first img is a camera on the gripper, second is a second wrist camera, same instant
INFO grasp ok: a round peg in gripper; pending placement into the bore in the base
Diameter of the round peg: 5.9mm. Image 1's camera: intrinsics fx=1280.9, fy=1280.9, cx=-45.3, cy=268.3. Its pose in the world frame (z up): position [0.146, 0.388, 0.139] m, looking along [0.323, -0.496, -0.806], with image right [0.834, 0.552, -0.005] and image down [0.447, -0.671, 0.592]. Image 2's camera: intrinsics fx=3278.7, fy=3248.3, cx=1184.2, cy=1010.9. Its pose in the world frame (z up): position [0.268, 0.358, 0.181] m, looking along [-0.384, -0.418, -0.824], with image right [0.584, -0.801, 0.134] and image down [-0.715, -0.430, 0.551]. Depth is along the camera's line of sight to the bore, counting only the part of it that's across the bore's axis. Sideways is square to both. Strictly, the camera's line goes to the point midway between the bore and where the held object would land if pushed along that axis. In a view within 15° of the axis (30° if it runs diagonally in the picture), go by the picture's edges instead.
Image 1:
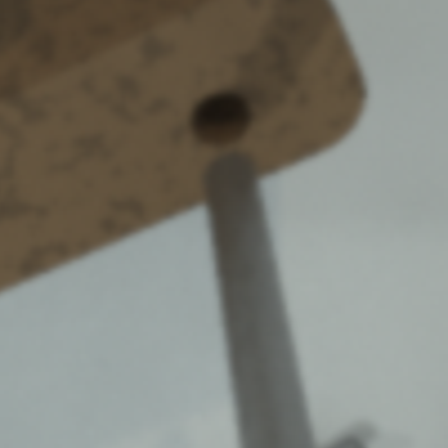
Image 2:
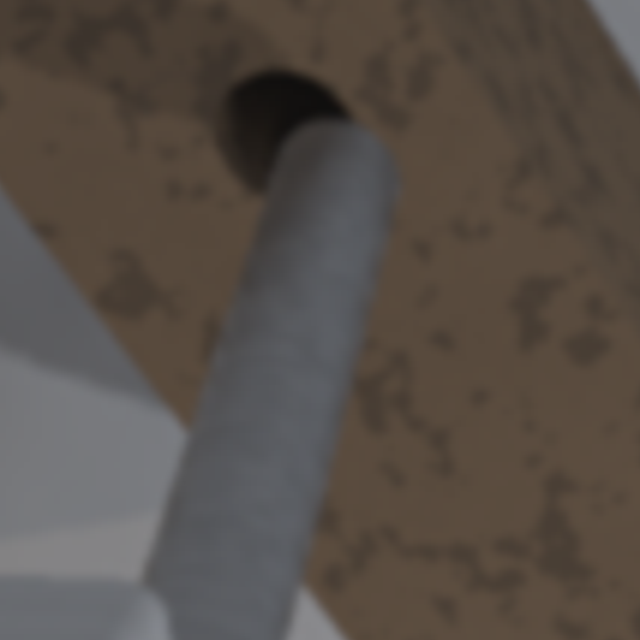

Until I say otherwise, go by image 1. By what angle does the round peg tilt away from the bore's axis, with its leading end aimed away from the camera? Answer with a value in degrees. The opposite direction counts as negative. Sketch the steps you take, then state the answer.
If it were straight, the round peg would be seen about 34° from end-on
It's seen about 30° from end-on
Its rear end leans 34 - 30 = 4° towards the camera, so its leading end points away from the camera
Answer: +4
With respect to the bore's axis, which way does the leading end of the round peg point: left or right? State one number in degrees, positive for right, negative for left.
+4
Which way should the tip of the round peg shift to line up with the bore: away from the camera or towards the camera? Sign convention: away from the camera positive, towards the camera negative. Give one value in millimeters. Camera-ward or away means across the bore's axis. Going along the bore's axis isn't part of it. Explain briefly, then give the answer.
Image 1: leading end at [229, 173], bore at [220, 119]
Image 2: leading end at [340, 172], bore at [285, 136]
Let g be the gap along the axis, d the offset away from image 1's camera, and s the offset to the right in image 1
s ≈ -0.9 mm
In image 1 it looks 6.0 mm out along the axis: 0.52 g + 0.85 d = 6.0
In image 2 it looks 0.8 mm out along the axis: 0.34 g - 0.63 d - 0.7 s = 0.8
Solving: g = 6.4 mm, d = 3.2 mm
Answer: -3.2
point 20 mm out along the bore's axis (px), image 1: [253, 219]
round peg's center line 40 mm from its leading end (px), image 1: [270, 406]
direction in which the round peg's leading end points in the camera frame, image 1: [0.09, -0.55, 0.83]
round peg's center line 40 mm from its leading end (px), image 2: [219, 594]
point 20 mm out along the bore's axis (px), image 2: [245, 279]
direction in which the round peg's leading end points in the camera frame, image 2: [-0.08, -0.62, 0.78]
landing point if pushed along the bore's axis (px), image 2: [350, 130]
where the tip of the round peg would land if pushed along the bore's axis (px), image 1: [220, 144]
